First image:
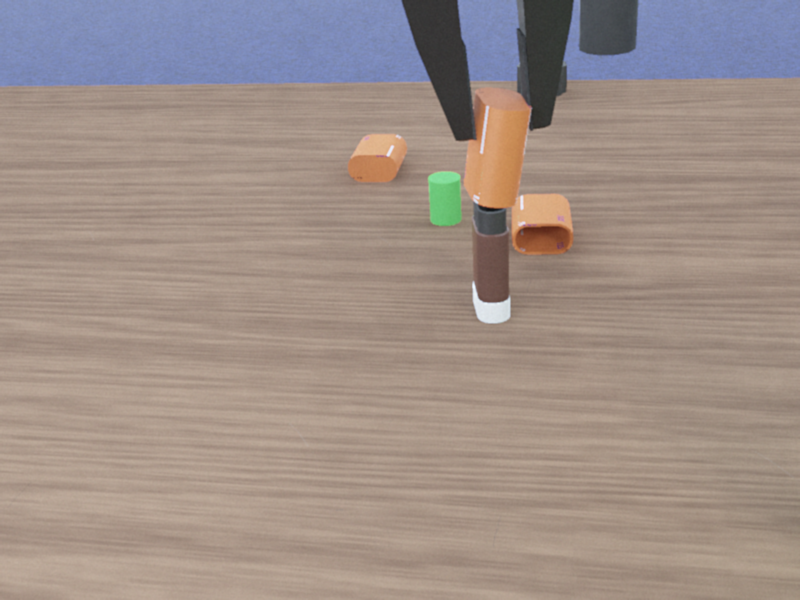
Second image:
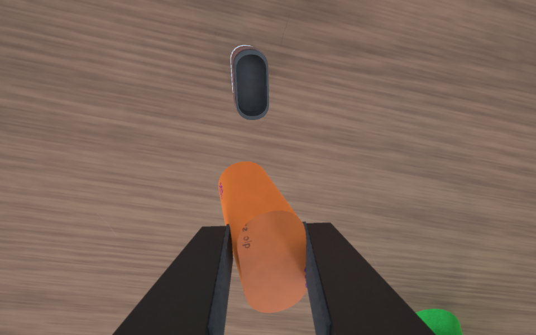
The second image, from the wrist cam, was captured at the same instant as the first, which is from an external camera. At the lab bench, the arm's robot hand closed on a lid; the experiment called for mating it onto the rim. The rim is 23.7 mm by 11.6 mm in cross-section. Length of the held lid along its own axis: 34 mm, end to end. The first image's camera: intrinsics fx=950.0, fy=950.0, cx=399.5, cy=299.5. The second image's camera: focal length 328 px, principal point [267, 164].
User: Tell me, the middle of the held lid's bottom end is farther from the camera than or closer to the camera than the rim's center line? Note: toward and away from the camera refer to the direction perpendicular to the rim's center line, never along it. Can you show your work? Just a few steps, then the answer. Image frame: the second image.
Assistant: The second image: leading end at [246, 201], rim at [252, 86]
The first image: leading end at [489, 193], rim at [489, 201]
Let g be the gap along the axis, d the offset away from the second image's camera, and s the offset to the right in the second image
s ≈ -9.4 mm
In the second image it looks 32.0 mm out along the axis: 0.14 g + 0.95 d + 0.28 s = 32.0
In the first image it looks 2.9 mm out along the axis: 0.92 g - 0.38 d + 0.11 s = 2.9
Solving: g = 18.2 mm, d = 33.8 mm
Answer: farther

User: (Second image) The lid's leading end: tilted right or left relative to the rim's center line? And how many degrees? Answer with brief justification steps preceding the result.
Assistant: Leading end at [246, 201]
30 mm back along its center line: [270, 253]
If it were straight, that would be at [251, 257]
The difference has a component of 18.6 px right
At about 4.09 px/mm, that's 18.6 / 4.09 = 4.5 mm
Its tail end leans asin(4.5 / 30) = 9° that way, so its leading end points left
Answer: left, 9°

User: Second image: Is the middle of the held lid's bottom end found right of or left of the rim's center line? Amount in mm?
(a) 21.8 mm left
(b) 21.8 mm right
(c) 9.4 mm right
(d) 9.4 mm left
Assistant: d

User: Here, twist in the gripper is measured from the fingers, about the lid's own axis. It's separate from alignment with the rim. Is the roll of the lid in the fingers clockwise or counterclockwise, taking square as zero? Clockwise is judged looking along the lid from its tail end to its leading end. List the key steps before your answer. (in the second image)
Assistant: Across its leading end, its midline runs from [221, 206] to [269, 196]
Square in the fingers, that would run from [221, 205] to [269, 198]
So it's rolled about 5° counterclockwise
Answer: counterclockwise

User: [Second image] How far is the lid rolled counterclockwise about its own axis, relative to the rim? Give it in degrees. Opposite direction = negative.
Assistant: +5
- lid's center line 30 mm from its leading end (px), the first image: [501, 111]
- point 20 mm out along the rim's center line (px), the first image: [488, 154]
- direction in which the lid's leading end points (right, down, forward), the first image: [-0.09, 0.88, 0.46]
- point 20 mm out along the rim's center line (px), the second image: [256, 95]
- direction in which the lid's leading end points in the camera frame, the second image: [-0.26, -0.32, 0.91]
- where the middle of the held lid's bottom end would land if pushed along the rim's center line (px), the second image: [243, 179]
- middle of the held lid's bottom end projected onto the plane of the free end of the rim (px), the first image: [490, 239]

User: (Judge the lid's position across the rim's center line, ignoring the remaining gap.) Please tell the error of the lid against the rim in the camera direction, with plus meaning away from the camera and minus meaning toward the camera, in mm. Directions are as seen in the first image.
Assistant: -35.1 mm

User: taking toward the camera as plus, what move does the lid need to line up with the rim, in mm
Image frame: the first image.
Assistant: -35.1 mm
